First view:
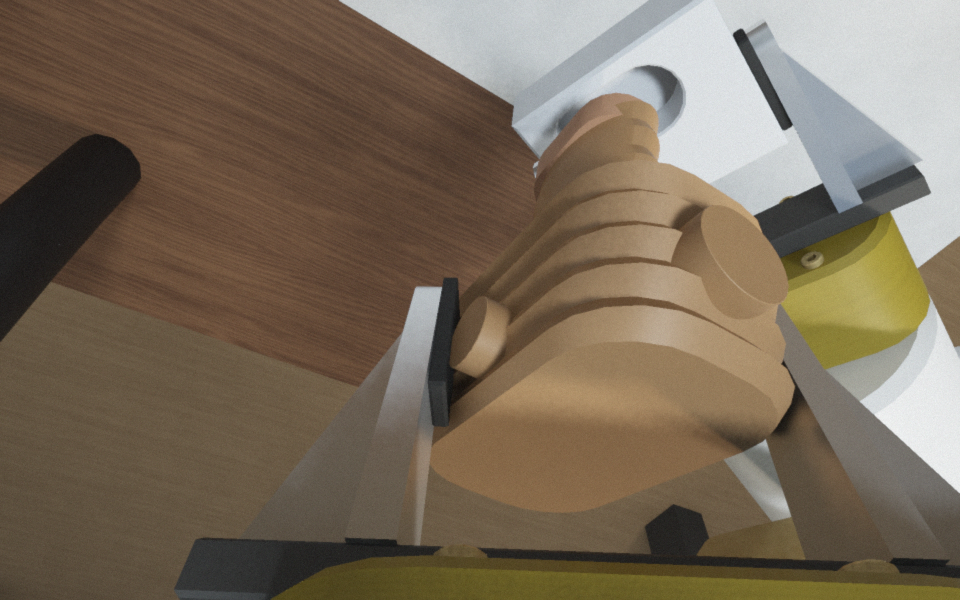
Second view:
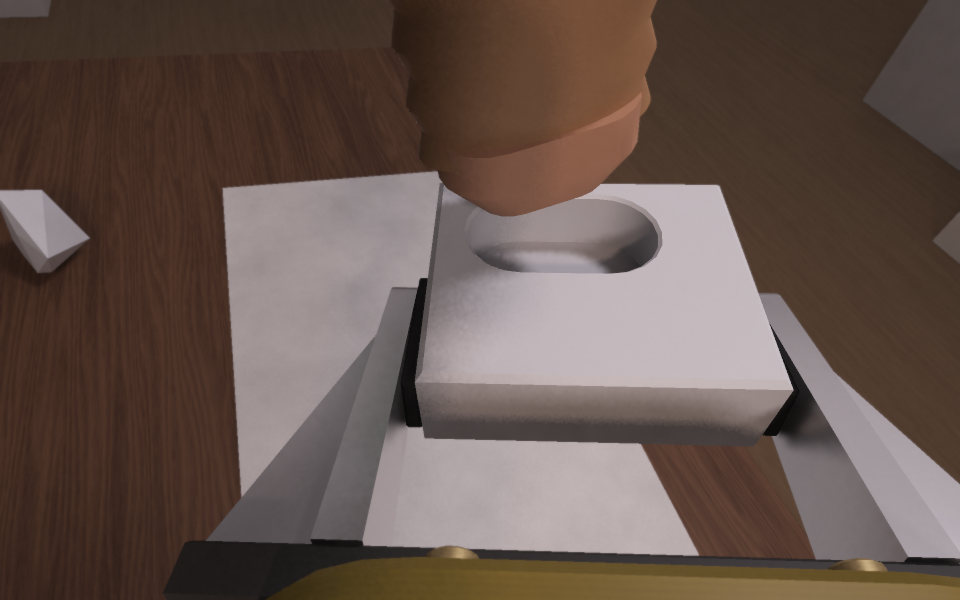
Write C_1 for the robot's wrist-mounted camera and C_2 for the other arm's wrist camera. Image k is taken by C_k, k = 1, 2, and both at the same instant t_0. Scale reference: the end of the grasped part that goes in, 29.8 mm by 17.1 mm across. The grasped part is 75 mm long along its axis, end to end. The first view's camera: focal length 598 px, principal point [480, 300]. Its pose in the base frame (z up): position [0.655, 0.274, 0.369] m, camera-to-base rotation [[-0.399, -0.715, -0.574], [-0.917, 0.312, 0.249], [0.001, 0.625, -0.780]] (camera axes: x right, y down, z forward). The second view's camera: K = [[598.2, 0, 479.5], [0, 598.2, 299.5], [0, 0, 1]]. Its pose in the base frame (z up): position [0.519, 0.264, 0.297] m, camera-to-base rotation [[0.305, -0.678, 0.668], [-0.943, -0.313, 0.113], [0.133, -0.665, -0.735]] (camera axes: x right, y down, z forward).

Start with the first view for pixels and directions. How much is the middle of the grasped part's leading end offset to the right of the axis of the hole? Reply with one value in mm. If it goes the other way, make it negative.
-5.2
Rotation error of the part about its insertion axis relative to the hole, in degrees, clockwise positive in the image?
-20
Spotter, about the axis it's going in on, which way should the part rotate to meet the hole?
Clockwise
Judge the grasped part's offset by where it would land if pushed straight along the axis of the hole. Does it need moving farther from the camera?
Yes.
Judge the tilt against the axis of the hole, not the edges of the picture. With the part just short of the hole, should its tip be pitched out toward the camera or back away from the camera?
Back away from the camera
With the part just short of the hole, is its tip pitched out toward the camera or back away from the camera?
Out toward the camera
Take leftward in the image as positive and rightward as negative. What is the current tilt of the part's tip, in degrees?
-4°
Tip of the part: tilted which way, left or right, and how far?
4° to the right
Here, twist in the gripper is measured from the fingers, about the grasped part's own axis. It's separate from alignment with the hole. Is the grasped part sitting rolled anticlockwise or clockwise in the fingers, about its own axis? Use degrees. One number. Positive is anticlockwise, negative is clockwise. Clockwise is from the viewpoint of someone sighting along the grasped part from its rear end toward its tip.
-31
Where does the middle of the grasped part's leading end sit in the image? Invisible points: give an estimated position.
[594, 133]
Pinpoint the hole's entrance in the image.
[617, 120]
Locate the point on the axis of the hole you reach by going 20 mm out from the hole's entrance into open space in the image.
[623, 168]
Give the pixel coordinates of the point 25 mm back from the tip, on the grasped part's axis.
[590, 210]
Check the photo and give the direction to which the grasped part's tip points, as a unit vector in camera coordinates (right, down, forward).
[0.15, -0.77, 0.63]
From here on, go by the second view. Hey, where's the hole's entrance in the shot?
[562, 231]
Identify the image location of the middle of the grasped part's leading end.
[538, 181]
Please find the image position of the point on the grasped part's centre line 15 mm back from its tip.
[533, 95]
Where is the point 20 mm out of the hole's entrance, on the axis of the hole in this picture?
[576, 119]
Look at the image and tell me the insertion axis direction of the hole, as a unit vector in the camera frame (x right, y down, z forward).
[0.01, 0.66, 0.75]
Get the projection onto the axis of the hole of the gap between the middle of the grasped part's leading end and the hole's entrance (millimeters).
6.8
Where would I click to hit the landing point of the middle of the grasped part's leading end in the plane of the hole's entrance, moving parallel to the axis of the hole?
[536, 215]
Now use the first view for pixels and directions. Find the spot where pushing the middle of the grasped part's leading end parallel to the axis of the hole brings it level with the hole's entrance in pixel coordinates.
[593, 118]
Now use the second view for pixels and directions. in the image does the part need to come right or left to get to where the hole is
right
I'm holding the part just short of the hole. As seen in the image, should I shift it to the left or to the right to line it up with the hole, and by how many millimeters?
To the right, 4.4 mm
